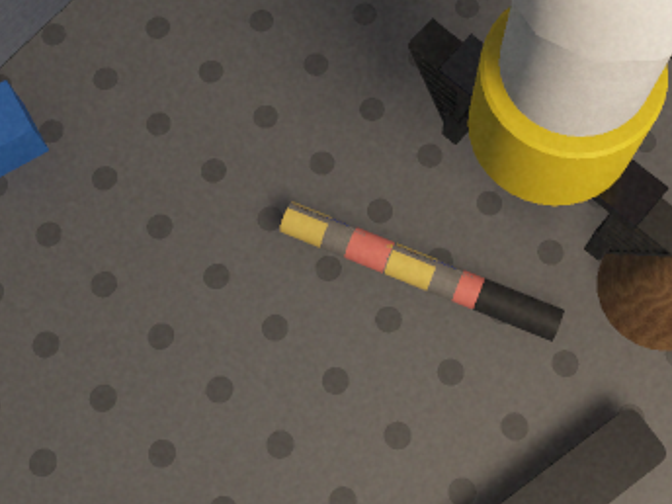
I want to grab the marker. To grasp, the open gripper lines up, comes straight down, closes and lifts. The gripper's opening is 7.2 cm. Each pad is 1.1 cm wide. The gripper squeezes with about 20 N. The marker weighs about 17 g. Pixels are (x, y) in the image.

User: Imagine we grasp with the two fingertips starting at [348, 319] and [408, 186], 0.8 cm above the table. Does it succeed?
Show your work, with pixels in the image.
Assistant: Way in: clear.
The fingers overlap it by 0.8 cm from their tips.
Width at the pads: 1.5 cm
Once gripped, the pads press on it about 5° from head-on.
Weight: about 17 g
Center of mass: [420, 270], 2.2 cm horizontally from the middle of where it's gripped
The pads can hold that.
Answer: Yes.
